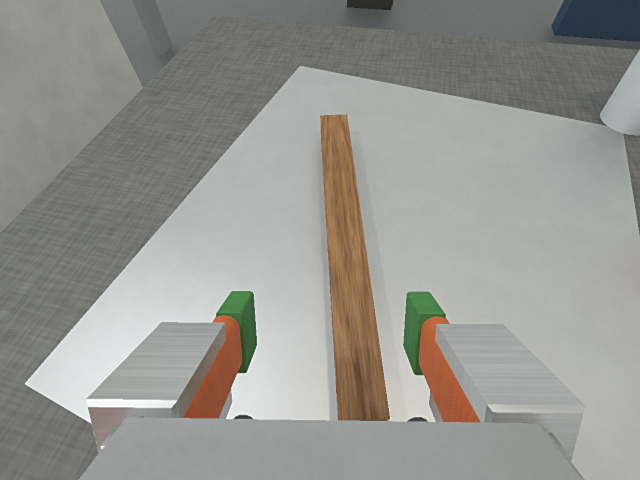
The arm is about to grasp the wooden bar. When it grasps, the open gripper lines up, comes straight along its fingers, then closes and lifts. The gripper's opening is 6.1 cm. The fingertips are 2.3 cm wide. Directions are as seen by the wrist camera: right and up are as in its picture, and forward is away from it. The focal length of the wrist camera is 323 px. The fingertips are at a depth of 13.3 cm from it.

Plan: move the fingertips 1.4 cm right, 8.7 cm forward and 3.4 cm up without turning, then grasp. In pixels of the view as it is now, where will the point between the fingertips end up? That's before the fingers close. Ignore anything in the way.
(345, 237)

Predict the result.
The fingers miss it, and close on air.

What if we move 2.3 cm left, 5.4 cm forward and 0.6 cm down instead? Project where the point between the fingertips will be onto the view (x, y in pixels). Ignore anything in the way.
(287, 307)

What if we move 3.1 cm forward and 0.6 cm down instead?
(327, 316)

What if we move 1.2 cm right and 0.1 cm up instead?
(359, 316)

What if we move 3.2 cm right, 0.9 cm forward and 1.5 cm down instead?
(401, 348)

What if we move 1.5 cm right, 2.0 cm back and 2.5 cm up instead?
(375, 261)

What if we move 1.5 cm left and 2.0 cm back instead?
(289, 332)

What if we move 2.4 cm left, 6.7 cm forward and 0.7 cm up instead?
(287, 281)

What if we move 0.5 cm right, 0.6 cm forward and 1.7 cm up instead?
(341, 277)
